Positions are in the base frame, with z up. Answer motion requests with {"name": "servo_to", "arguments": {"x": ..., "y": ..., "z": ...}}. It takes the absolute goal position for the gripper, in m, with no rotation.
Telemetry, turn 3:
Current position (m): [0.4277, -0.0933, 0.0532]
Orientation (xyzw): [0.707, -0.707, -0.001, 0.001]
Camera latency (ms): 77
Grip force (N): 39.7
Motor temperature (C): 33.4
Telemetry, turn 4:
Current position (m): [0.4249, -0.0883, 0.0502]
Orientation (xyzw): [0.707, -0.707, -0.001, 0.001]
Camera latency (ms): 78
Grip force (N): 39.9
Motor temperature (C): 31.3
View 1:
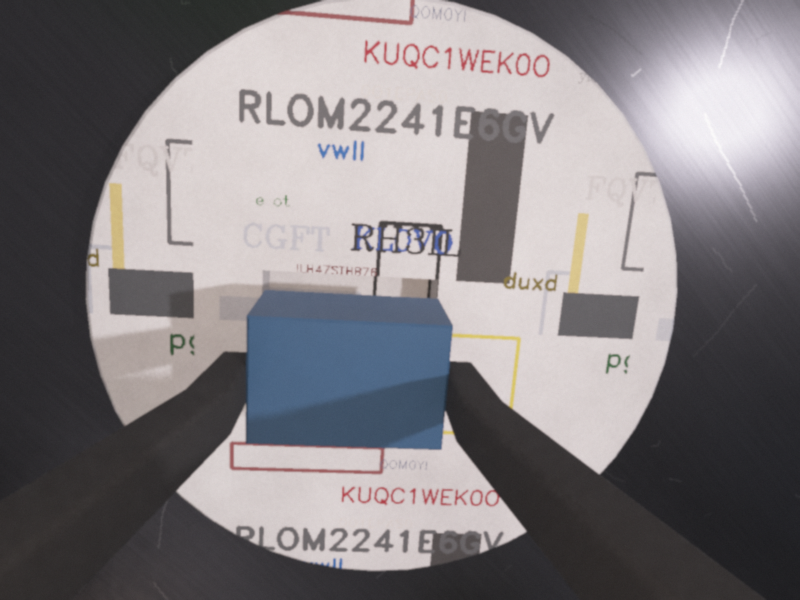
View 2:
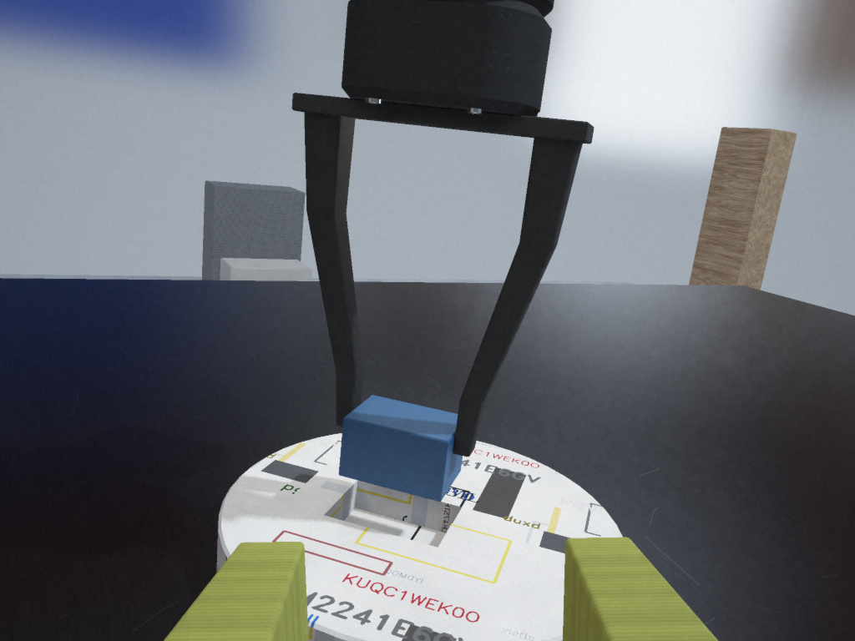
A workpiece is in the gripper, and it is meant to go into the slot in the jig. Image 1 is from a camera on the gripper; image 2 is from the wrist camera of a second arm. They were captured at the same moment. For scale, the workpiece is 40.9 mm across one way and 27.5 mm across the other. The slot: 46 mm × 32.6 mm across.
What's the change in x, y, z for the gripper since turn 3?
[-0.0028, 0.0050, -0.0030]
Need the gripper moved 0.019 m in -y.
{"name": "servo_to", "arguments": {"x": 0.4249, "y": -0.1073, "z": 0.0502}}
